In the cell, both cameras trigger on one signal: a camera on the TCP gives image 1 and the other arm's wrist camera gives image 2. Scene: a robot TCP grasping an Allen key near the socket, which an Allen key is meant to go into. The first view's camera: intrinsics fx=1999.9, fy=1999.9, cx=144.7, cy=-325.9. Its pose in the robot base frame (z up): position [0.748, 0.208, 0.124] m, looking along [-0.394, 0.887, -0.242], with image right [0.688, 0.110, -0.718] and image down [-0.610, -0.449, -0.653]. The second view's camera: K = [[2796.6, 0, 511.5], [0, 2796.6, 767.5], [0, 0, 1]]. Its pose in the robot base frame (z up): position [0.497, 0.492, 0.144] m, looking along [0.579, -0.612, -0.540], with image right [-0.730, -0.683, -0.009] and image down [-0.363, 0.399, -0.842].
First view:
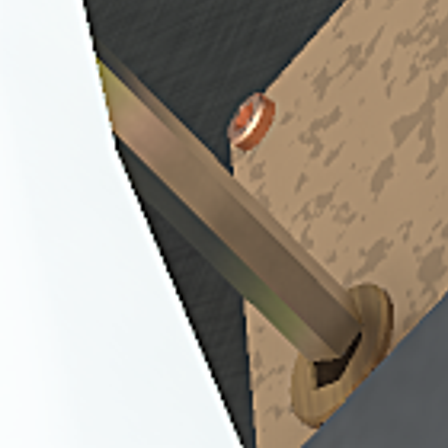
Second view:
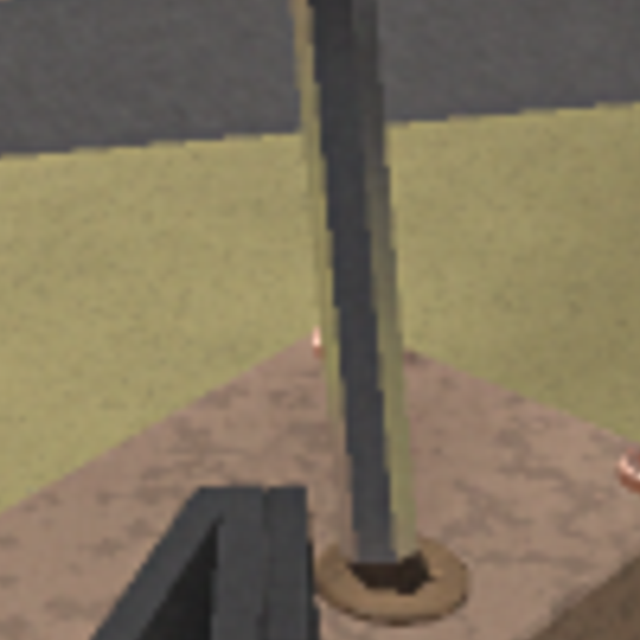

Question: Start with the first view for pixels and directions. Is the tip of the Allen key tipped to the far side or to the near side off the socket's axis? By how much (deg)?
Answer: Far side, 14°

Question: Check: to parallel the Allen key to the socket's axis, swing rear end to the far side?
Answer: Yes

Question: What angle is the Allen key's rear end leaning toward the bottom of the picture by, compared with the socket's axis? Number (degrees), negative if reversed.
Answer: -10

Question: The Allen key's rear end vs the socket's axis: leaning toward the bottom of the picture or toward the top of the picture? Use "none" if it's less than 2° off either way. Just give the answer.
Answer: Up

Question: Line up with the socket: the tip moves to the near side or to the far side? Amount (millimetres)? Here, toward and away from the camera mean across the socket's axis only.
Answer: Far side, 0.5 mm

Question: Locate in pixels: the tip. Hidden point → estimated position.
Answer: (335,333)

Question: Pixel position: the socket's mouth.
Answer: (335,350)

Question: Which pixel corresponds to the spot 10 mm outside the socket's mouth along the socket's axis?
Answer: (248,295)

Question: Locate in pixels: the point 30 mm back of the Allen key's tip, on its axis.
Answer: (134,132)

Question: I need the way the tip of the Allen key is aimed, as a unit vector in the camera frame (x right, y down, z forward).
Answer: [0.60, 0.70, 0.39]

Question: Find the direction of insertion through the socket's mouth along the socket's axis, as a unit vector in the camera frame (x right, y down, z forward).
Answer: [0.80, 0.56, 0.21]

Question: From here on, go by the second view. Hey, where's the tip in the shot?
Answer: (379,556)

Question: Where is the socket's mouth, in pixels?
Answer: (392,570)

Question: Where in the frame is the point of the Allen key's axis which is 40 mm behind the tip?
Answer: (340,88)

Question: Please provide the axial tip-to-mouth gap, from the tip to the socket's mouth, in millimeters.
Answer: 1.0 mm

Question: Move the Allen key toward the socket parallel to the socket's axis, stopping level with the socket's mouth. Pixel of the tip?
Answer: (378,566)

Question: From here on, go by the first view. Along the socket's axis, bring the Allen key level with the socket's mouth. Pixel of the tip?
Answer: (344,339)

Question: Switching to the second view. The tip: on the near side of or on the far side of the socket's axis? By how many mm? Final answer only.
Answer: Far side, 0.6 mm

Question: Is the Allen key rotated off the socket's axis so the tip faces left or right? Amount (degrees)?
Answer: Right, 9°
